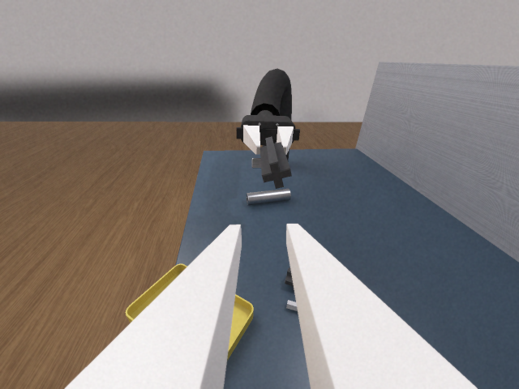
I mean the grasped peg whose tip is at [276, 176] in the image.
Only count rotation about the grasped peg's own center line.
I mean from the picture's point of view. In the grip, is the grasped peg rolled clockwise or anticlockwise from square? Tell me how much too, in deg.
Anticlockwise, 16°
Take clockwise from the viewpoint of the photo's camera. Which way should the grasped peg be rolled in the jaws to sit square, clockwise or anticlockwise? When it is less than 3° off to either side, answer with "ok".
Clockwise
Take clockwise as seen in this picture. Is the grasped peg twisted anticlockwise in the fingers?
Yes
